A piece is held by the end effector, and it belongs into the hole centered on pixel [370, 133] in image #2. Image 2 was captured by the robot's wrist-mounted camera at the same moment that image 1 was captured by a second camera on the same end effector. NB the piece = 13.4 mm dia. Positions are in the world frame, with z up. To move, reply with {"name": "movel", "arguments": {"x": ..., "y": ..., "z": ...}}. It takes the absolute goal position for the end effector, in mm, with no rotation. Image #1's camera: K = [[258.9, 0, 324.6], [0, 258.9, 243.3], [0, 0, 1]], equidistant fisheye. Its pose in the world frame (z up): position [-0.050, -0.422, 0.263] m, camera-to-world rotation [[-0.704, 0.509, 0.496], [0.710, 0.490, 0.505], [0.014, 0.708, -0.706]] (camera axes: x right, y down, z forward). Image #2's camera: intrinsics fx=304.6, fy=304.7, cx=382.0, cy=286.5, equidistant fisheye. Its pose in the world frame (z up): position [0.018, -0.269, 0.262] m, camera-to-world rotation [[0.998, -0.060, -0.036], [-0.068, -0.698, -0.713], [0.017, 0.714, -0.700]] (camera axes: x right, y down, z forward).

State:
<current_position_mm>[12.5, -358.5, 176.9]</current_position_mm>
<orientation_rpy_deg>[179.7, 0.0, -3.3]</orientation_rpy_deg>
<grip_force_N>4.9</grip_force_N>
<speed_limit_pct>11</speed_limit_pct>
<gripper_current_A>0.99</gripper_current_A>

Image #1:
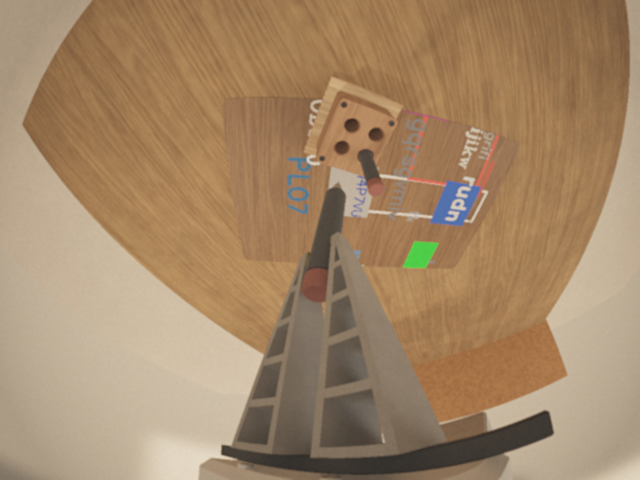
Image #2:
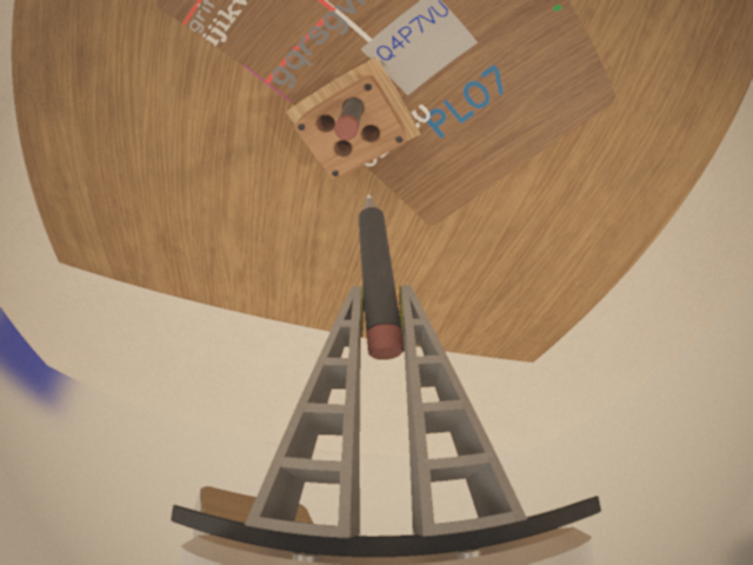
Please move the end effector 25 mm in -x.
{"name": "movel", "arguments": {"x": -12.5, "y": -358.5, "z": 176.9}}
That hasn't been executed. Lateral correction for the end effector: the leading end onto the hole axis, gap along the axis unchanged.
{"name": "movel", "arguments": {"x": 13.1, "y": -346.2, "z": 176.9}}
